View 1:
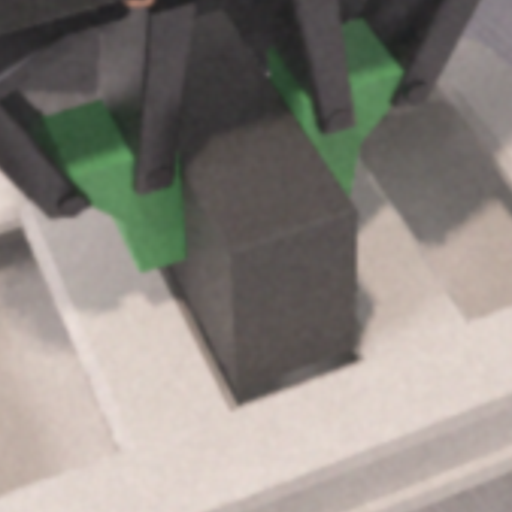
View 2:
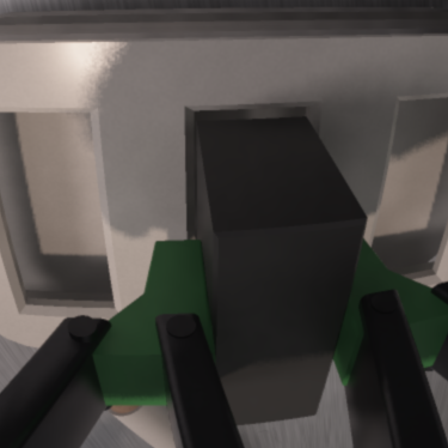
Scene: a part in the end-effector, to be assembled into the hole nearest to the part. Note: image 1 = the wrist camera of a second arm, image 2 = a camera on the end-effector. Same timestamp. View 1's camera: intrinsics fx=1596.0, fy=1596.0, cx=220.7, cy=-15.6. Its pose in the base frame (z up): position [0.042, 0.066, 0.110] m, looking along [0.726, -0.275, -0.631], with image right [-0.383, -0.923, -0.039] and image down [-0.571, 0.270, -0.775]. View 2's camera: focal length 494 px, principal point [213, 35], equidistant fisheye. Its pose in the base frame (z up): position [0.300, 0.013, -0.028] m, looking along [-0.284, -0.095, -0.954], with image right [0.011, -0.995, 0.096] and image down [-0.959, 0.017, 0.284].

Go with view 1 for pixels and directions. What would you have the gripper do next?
It's lined up and straight, so guide it straight in.
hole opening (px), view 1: [236, 259]
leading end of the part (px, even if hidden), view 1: [233, 259]
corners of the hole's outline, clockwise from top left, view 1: [122, 176], [236, 140], [365, 352], [237, 399]
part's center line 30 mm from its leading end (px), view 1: [228, 145]
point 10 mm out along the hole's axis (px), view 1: [234, 222]
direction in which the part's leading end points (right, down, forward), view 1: [0.04, 0.78, 0.63]
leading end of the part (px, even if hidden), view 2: [246, 226]
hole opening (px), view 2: [248, 225]
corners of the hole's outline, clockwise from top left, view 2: [194, 114], [312, 110], [288, 304], [196, 311]
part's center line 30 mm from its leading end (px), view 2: [270, 324]
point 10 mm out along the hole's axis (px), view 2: [255, 253]
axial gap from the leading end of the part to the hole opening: 0.2 mm
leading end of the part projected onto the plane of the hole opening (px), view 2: [246, 225]
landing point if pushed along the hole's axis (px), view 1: [233, 260]
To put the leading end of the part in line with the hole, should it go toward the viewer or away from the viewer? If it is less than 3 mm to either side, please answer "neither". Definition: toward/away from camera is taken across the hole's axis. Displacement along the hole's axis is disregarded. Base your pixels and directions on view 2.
neither
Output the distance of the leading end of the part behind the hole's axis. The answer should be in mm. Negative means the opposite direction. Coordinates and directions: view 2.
-0.1
